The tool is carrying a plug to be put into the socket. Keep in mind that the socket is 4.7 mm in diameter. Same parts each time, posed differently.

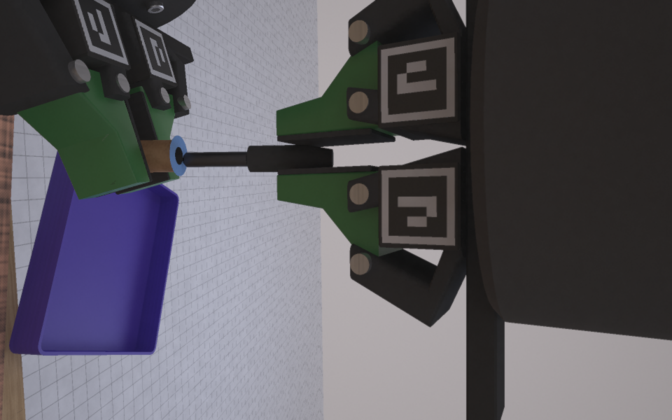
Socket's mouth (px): (178, 155)
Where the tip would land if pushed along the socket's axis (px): (183, 159)

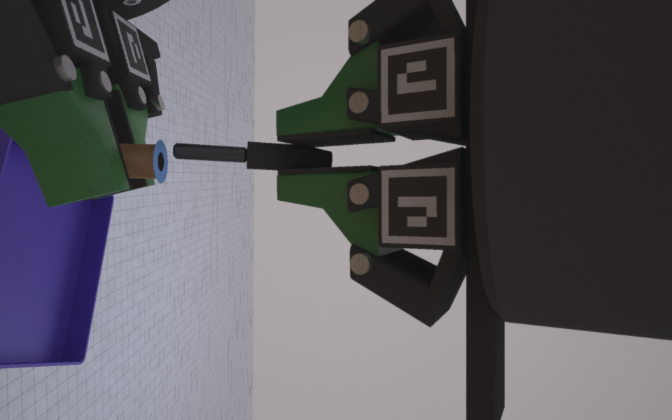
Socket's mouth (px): (160, 161)
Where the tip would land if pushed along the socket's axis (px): (163, 150)

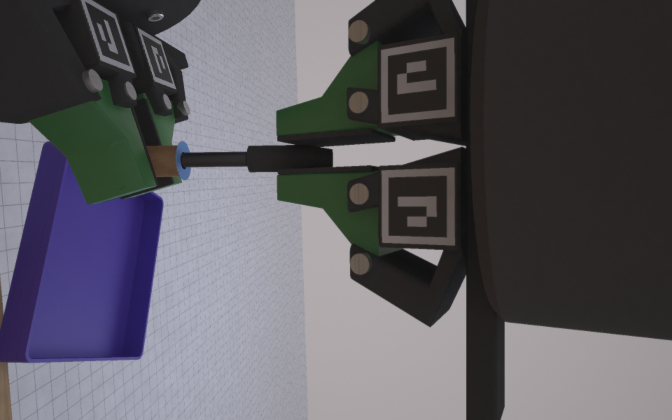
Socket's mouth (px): (183, 160)
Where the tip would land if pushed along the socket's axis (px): (180, 160)

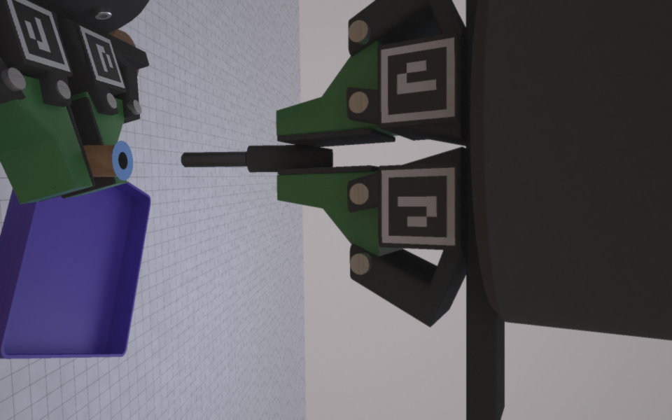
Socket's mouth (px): (122, 160)
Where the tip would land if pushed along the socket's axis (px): (122, 160)

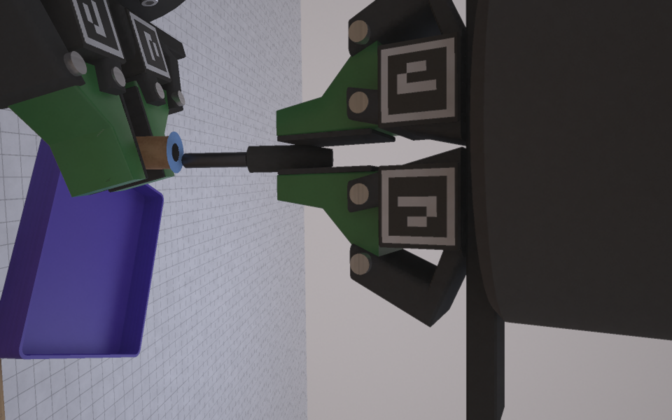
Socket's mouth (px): (175, 152)
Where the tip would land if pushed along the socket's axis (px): (182, 160)

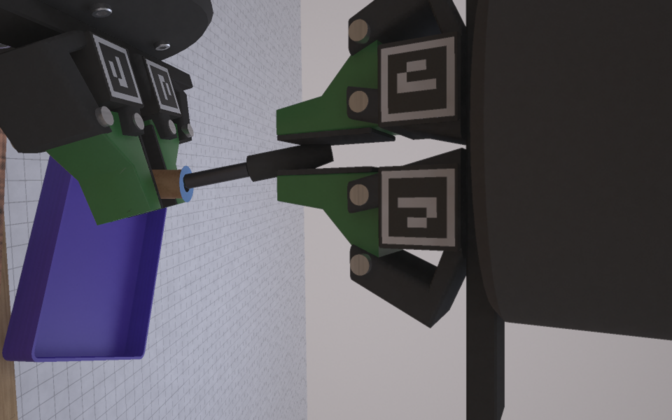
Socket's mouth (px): (186, 184)
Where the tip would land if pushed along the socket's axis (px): (171, 182)

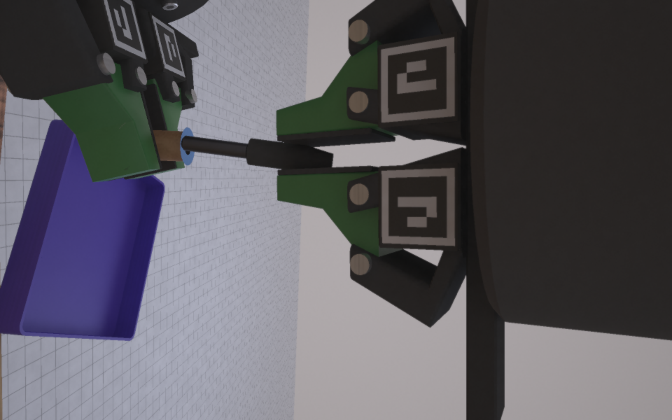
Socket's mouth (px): (187, 146)
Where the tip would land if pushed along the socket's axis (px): (177, 142)

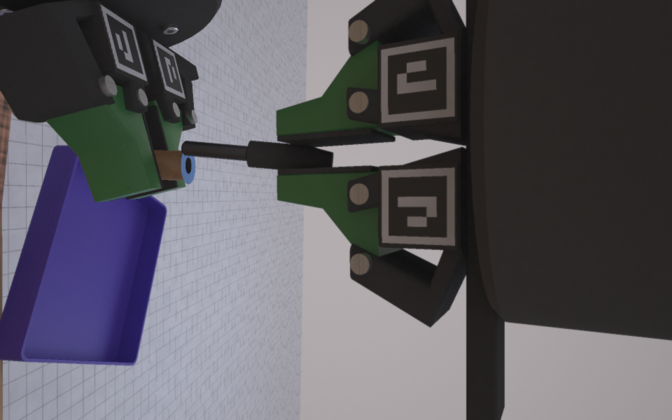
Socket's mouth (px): (188, 165)
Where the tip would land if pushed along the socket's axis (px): (176, 147)
